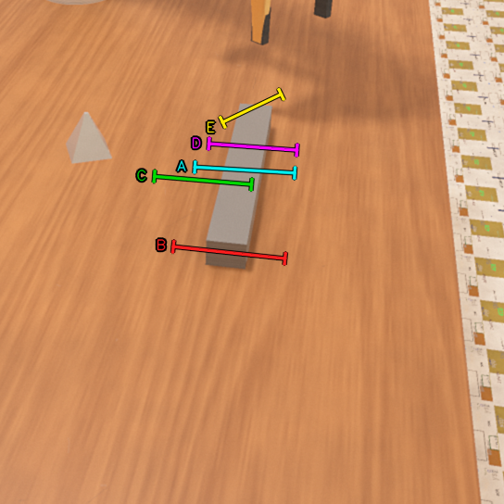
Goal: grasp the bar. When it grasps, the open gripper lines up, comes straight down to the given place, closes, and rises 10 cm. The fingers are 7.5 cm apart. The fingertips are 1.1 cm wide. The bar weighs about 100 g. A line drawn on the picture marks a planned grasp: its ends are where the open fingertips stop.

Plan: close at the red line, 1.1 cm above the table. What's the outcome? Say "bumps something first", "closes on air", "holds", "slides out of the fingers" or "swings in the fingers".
holds
